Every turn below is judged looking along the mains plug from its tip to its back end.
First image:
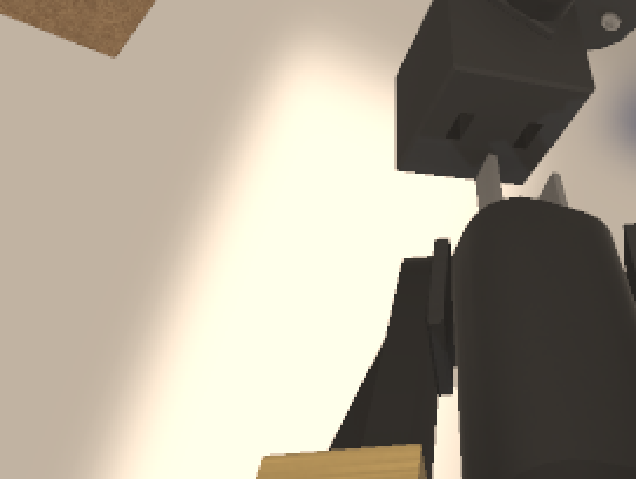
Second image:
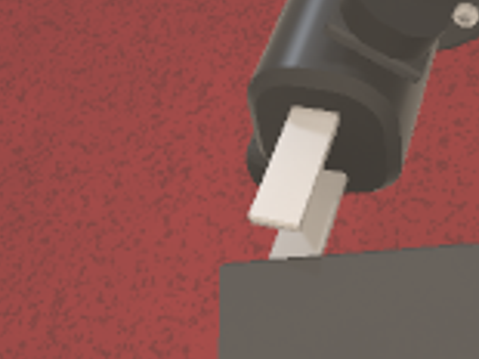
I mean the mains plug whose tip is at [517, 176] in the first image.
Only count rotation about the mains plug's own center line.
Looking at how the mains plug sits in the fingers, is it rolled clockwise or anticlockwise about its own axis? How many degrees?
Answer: 28° anticlockwise
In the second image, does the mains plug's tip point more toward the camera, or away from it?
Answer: toward
